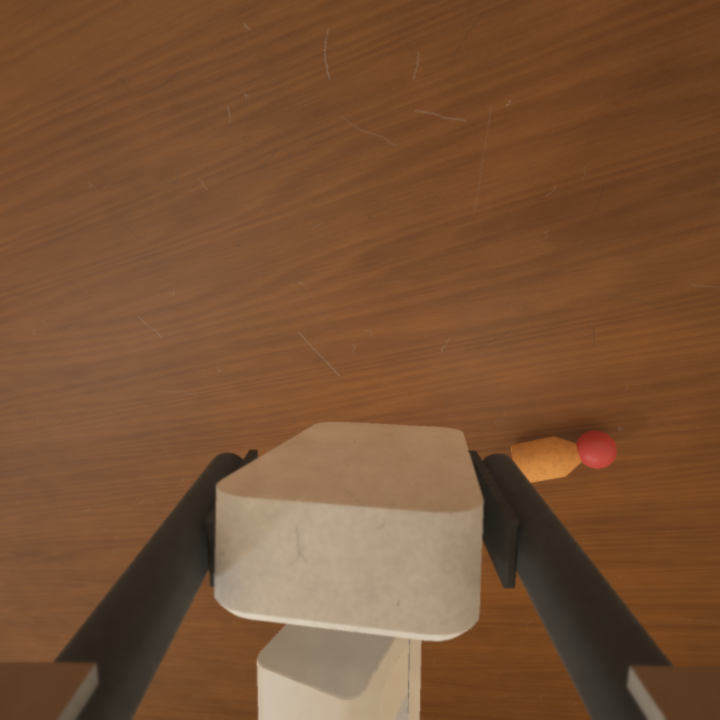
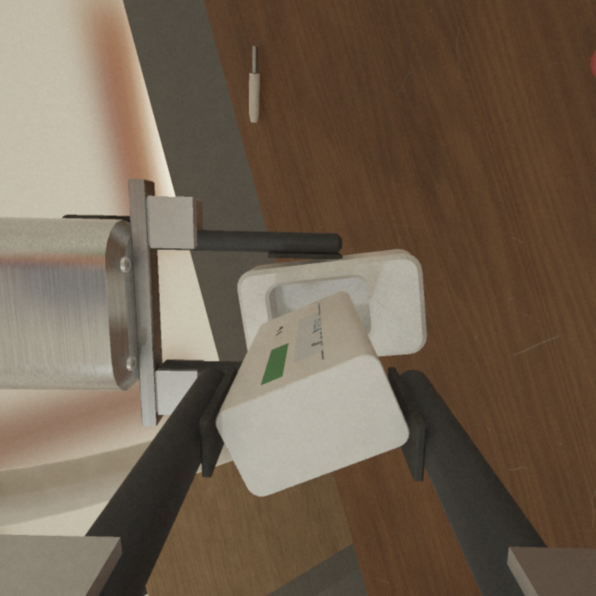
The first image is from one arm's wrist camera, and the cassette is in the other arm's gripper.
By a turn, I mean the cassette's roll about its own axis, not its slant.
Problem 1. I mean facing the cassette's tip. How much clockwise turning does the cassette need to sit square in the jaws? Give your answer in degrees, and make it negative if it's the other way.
-23.6

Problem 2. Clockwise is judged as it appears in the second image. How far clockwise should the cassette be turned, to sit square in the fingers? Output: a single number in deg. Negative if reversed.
23.6

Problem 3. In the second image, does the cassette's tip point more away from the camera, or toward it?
away
